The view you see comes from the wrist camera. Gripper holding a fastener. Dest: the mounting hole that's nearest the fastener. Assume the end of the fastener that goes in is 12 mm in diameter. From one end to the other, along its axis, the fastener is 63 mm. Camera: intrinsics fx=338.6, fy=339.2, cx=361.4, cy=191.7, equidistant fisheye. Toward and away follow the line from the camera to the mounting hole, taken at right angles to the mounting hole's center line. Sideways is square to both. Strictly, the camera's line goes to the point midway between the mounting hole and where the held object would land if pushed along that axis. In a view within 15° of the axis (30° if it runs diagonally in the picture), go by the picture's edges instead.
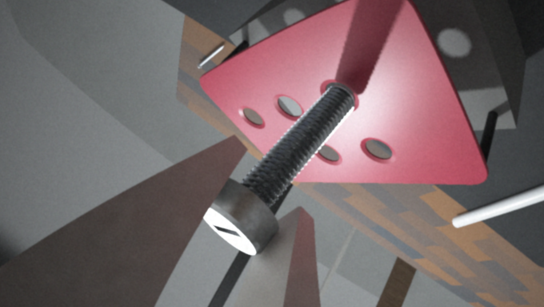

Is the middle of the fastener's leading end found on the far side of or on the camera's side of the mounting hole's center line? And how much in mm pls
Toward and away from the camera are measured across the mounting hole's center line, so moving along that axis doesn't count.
4.3 mm to the camera's side
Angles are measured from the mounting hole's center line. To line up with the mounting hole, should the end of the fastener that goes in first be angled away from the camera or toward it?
toward
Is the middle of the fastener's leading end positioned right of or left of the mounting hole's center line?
Right
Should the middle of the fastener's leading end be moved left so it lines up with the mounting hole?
Yes
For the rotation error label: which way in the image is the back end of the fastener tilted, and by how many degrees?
Left, 7°
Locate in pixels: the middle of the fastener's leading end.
(341, 98)
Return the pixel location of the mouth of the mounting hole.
(339, 96)
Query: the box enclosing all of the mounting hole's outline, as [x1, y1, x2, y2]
[324, 83, 354, 108]
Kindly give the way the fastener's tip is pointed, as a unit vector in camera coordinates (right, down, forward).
[0.47, -0.71, 0.52]
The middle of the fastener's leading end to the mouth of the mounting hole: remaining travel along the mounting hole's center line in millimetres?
3.5 mm
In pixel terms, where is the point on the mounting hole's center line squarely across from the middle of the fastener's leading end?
(335, 102)
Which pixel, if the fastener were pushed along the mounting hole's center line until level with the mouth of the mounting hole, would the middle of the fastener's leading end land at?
(346, 92)
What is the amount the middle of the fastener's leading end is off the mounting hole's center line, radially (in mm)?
4.5
